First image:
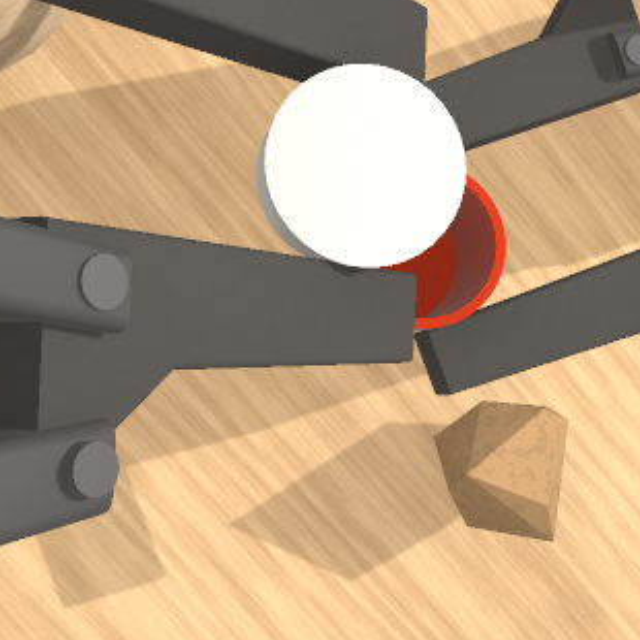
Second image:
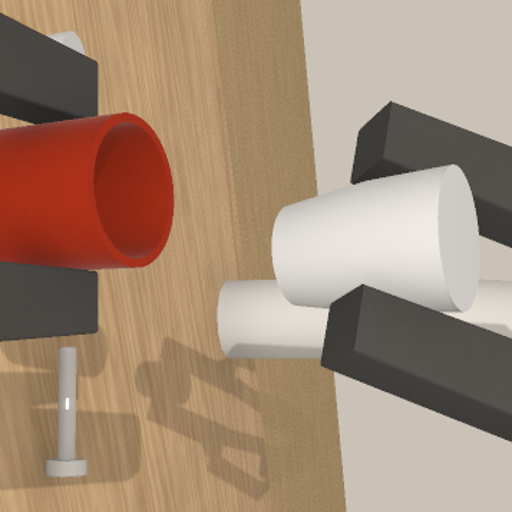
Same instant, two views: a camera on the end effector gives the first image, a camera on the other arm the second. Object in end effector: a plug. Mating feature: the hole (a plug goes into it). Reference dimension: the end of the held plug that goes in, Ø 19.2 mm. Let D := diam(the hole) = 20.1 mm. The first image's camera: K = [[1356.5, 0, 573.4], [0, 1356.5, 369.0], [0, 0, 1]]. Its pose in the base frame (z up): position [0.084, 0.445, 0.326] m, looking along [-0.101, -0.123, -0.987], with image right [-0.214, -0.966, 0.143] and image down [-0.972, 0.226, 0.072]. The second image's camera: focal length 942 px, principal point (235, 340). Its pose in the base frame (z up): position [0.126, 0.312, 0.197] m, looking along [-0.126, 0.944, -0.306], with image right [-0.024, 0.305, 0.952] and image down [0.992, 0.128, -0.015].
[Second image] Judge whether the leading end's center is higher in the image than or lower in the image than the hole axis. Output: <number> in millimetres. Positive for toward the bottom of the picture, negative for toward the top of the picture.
11

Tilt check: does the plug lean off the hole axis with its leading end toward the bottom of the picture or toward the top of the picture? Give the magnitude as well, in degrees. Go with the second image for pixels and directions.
3 deg down

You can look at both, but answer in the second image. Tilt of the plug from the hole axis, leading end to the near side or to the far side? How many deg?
1 deg to the far side

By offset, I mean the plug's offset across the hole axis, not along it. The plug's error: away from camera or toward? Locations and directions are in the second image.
Away from the camera.

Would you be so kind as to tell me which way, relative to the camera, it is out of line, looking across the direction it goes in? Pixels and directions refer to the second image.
Away from the camera
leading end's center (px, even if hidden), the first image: (325, 189)
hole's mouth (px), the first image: (424, 244)
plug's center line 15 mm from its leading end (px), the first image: (348, 176)
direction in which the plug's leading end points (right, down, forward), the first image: [-0.34, -0.03, 0.94]
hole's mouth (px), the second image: (133, 190)
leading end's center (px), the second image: (294, 255)
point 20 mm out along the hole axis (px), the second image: (252, 180)
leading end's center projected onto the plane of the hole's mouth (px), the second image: (180, 260)
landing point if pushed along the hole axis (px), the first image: (306, 209)

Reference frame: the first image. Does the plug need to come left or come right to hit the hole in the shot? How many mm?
Right, 16 mm

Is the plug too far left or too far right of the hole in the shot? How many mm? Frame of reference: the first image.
Left, 16 mm
